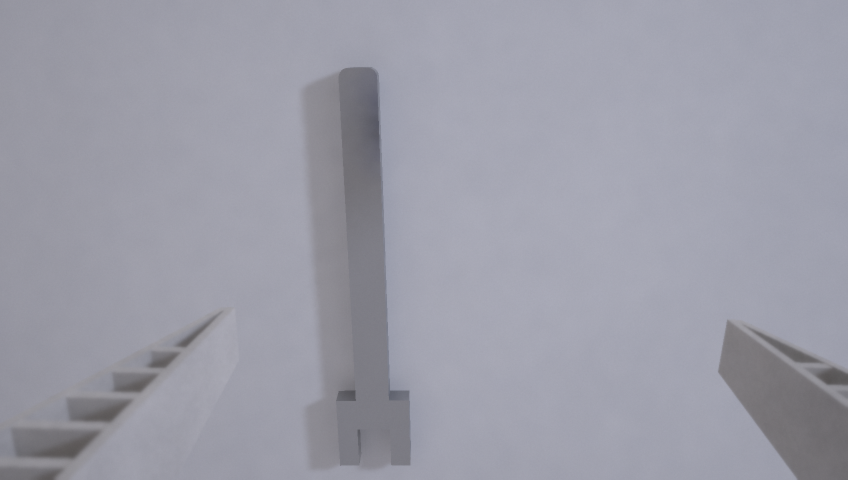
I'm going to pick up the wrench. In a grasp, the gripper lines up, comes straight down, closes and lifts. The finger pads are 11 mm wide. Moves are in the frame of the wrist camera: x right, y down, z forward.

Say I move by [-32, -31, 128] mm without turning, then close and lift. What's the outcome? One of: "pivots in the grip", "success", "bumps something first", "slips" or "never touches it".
success

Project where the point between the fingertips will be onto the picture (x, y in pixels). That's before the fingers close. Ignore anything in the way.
[368, 209]

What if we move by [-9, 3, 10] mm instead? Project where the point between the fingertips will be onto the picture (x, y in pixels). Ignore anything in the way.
[428, 345]

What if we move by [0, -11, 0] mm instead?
[479, 279]

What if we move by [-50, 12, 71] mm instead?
[290, 340]

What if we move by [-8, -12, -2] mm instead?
[437, 278]

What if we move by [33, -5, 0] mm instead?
[653, 314]

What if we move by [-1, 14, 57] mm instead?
[457, 358]

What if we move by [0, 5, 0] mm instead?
[479, 366]
